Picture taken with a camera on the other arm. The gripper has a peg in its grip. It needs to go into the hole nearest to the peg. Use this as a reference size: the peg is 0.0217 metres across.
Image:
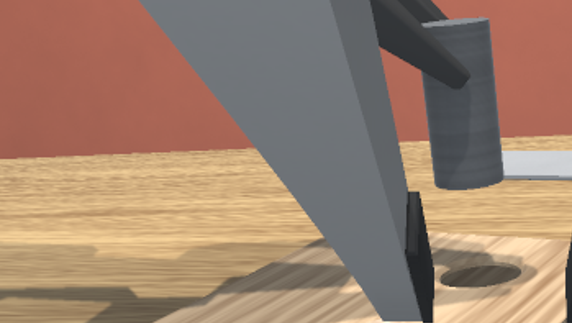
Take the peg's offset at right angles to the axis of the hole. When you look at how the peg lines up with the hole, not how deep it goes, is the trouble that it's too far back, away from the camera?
No
